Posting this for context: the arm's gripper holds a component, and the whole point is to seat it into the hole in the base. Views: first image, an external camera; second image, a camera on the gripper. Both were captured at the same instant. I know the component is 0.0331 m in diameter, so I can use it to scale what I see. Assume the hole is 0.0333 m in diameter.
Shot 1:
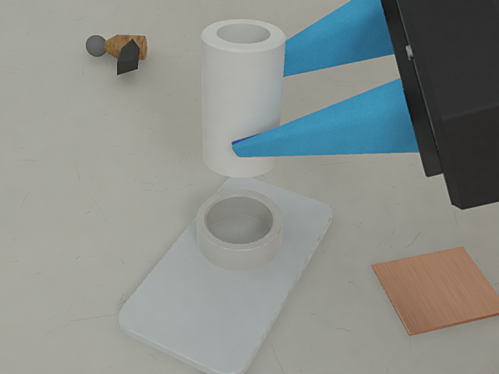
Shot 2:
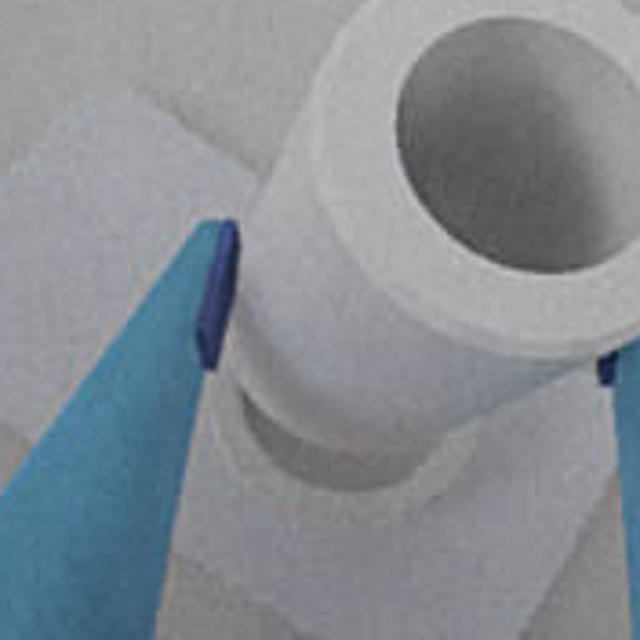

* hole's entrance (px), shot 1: [239, 217]
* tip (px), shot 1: [240, 156]
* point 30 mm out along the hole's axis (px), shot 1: [240, 171]
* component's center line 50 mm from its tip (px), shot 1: [243, 50]
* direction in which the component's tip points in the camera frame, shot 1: [-0.03, 0.81, 0.58]
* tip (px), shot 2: [361, 321]
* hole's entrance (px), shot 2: [350, 390]
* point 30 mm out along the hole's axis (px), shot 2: [374, 346]
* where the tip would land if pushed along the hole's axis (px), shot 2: [329, 388]
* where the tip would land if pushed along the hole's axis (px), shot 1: [239, 222]
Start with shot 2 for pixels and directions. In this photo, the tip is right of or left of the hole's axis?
left
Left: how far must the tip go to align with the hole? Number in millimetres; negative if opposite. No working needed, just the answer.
-3.1
